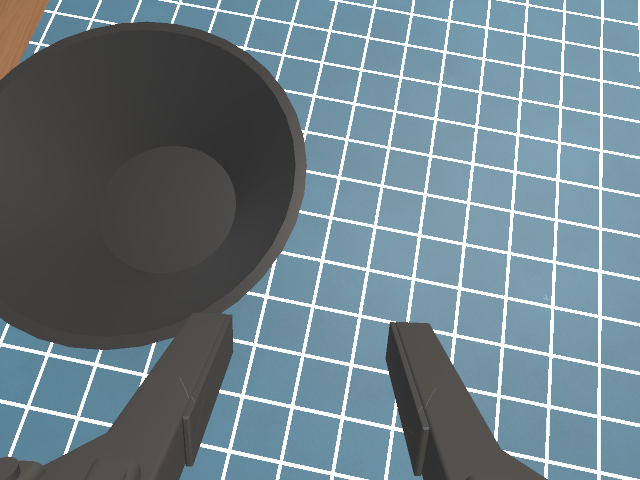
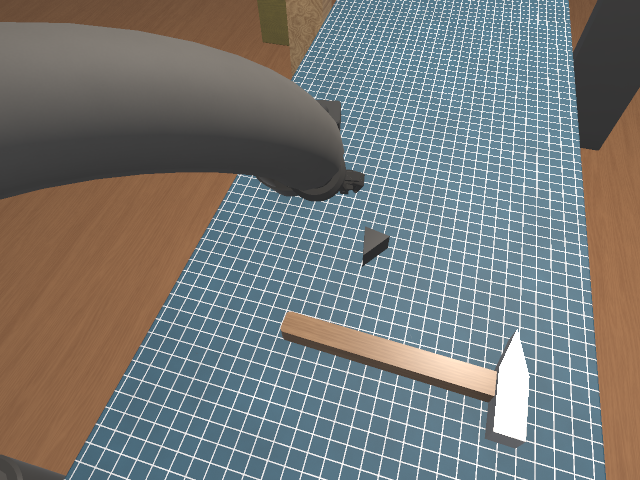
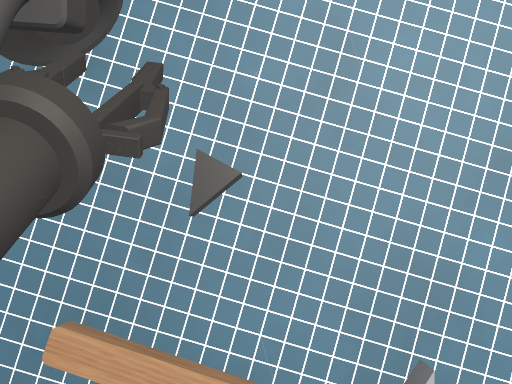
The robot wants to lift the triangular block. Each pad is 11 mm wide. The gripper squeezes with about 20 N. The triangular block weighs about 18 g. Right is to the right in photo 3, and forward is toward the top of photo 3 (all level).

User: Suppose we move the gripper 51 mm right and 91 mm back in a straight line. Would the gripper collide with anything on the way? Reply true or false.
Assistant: false
